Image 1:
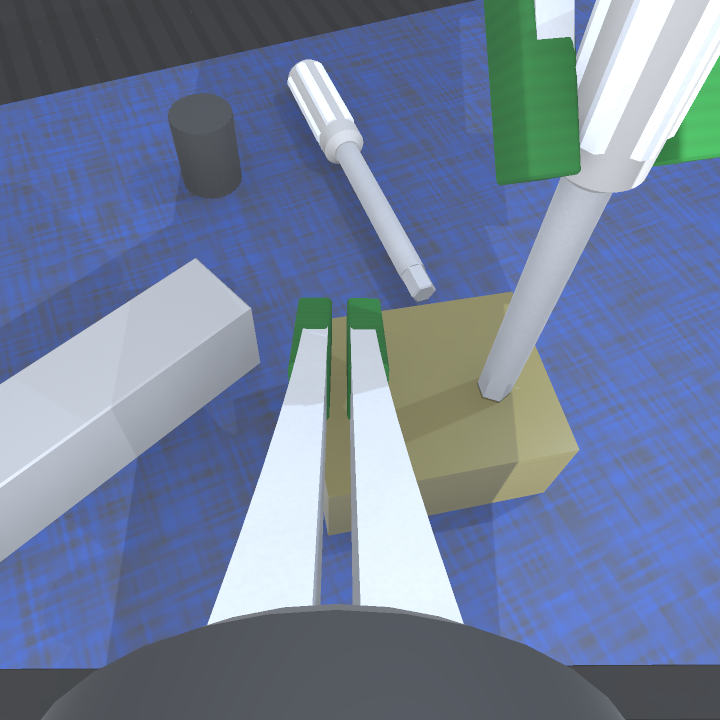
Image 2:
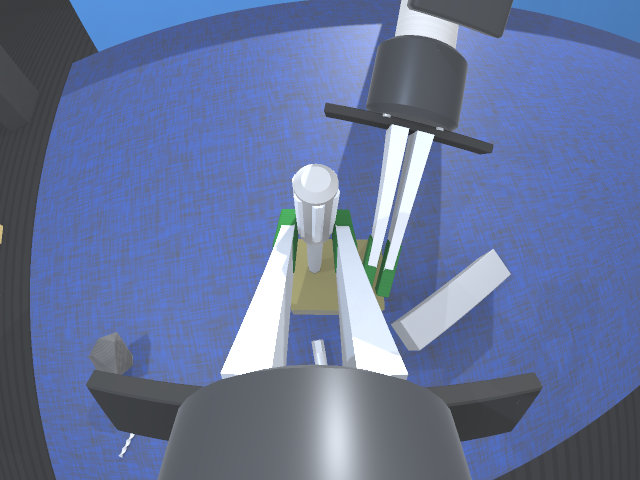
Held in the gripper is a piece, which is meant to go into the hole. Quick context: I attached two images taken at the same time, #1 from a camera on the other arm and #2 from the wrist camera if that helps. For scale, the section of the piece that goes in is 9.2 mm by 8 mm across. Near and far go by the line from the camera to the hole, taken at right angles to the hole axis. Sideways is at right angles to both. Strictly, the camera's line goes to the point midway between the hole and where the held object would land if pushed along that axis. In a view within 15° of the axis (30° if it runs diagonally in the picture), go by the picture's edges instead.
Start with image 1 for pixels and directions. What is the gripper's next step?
It's lined up and straight, so push it straight in.
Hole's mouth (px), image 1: [493, 388]
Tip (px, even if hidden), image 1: [493, 388]
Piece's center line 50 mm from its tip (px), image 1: [547, 270]
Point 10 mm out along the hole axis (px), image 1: [501, 369]
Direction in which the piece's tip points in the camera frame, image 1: [-0.04, 0.53, 0.85]
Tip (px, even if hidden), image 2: [314, 267]
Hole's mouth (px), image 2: [314, 267]
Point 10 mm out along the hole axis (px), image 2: [314, 264]
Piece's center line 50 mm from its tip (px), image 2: [314, 246]
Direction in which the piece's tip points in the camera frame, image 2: [-0.04, 0.31, 0.95]
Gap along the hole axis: 0 mm
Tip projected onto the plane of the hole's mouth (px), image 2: [314, 267]
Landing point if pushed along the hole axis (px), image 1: [493, 388]
